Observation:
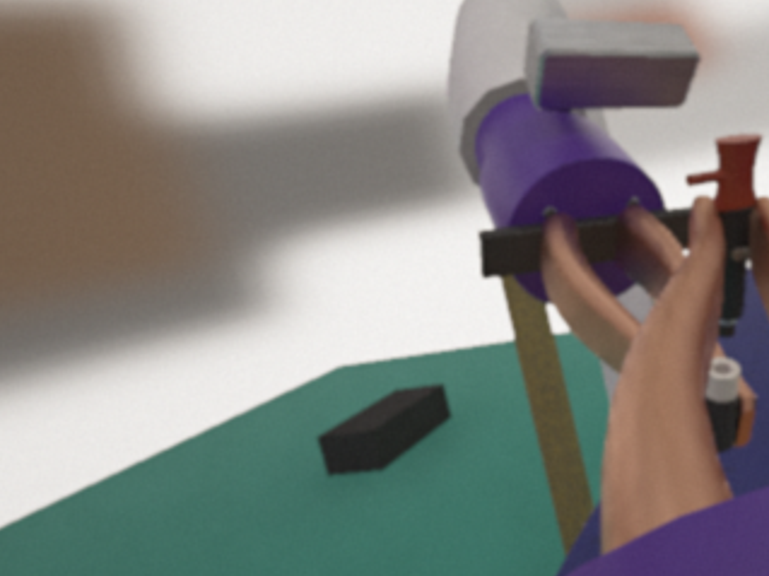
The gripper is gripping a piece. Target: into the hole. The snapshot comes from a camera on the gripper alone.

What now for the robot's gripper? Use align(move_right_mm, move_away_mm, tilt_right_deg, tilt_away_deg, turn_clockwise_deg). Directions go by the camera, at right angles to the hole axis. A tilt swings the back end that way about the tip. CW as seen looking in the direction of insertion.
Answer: align(0.0, 0.0, 0, 0, 0)
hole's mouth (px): (722, 368)
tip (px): (724, 333)
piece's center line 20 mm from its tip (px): (730, 258)
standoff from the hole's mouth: 10 mm
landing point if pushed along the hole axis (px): (722, 368)
